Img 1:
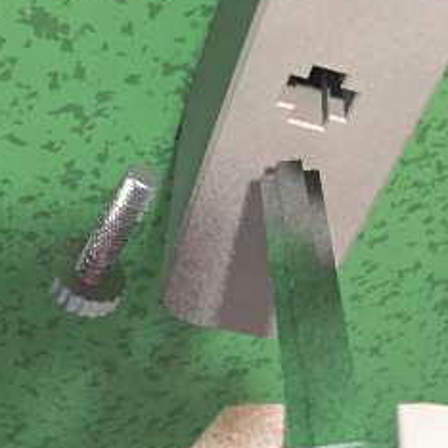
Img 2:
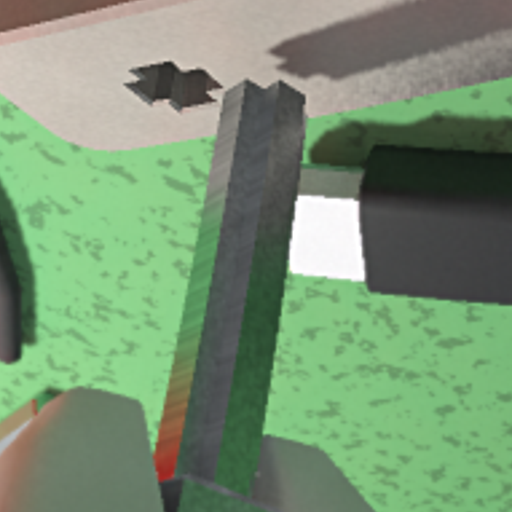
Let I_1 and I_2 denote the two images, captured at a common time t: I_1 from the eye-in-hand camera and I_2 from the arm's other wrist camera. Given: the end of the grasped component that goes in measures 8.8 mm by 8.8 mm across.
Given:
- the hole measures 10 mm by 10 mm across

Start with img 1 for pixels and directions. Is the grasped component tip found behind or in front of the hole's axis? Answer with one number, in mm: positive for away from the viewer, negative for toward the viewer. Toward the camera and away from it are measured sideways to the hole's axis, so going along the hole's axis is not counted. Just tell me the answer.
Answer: 11.7
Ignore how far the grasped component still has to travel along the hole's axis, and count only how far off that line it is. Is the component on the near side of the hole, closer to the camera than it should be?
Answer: No
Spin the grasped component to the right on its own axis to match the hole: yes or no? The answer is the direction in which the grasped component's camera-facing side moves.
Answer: yes
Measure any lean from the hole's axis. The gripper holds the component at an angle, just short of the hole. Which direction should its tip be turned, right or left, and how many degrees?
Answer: Right, 6 degrees
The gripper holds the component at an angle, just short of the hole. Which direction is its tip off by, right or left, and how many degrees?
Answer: Left, 6 degrees
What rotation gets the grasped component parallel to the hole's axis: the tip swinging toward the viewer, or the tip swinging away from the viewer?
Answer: away
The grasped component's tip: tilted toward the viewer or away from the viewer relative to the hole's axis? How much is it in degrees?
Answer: 6° toward
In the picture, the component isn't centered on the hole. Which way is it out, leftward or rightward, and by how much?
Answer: Leftward, 4.4 mm
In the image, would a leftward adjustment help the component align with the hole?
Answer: No
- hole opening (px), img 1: (318, 98)
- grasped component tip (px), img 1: (289, 179)
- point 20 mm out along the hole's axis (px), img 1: (321, 193)
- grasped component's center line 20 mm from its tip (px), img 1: (305, 289)
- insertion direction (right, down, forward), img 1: [-0.03, -0.72, 0.70]
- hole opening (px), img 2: (175, 88)
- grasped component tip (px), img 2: (266, 102)
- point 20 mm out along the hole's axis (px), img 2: (147, 247)
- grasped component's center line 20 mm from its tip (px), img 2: (241, 260)
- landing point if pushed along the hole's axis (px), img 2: (270, 70)
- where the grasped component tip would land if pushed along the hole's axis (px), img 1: (289, 161)
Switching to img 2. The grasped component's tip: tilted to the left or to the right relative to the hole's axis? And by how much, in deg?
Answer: 1° right
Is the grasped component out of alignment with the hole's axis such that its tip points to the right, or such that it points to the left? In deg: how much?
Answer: 1° right
